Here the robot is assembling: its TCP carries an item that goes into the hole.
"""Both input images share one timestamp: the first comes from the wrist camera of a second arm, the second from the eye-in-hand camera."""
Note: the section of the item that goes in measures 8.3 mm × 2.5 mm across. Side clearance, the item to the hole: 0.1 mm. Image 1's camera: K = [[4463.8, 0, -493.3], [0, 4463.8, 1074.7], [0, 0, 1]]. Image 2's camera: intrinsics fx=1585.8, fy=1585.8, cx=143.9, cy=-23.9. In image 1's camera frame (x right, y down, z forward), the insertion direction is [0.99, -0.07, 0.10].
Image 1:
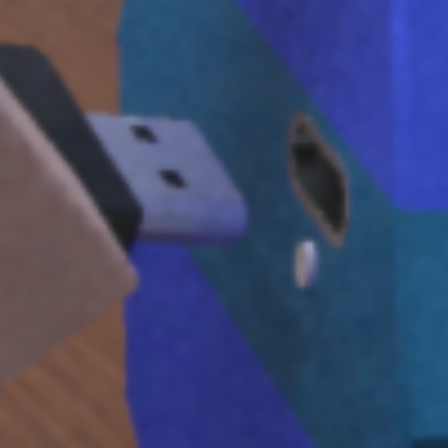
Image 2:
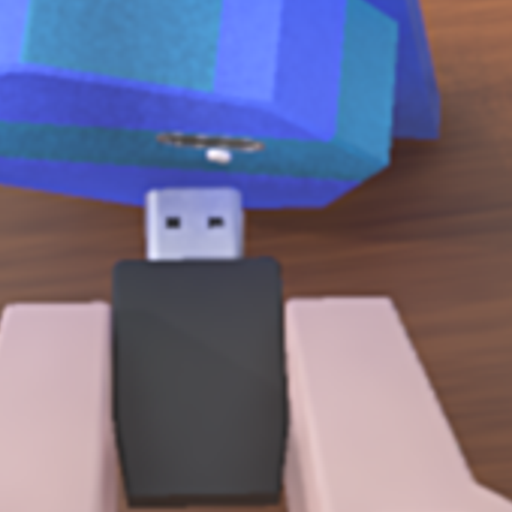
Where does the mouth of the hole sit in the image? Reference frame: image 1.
(319, 178)
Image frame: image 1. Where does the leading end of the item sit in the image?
(213, 184)
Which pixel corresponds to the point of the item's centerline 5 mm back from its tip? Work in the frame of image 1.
(116, 177)
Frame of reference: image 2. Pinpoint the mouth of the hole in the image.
(210, 141)
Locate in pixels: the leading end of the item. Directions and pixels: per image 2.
(193, 193)
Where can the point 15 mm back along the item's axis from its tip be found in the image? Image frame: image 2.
(198, 360)
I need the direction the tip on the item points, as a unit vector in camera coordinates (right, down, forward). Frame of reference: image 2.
[-0.01, -0.85, 0.53]
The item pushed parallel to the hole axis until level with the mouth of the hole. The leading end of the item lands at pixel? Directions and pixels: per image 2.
(199, 142)
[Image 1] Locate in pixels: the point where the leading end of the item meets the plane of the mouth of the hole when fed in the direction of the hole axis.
(311, 179)
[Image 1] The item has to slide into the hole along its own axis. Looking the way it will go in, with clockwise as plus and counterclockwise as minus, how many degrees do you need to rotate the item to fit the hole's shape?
-11.6°
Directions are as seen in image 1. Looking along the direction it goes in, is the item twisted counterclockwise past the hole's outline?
No.
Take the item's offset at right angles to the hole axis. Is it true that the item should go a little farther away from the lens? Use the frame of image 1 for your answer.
No
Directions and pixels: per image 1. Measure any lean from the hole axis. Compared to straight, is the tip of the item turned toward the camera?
No
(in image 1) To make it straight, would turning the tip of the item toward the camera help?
Yes
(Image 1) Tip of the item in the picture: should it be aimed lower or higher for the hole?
higher
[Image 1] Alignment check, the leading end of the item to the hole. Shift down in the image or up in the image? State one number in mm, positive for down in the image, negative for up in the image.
0.0
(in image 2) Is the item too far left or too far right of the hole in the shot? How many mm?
Left, 1.0 mm
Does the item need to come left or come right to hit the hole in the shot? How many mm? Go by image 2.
Right, 1.0 mm
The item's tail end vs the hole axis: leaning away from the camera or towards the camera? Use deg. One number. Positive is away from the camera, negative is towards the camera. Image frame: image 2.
-12.8
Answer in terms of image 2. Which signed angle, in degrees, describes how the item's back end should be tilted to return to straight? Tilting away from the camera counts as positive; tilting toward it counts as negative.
+12.8°
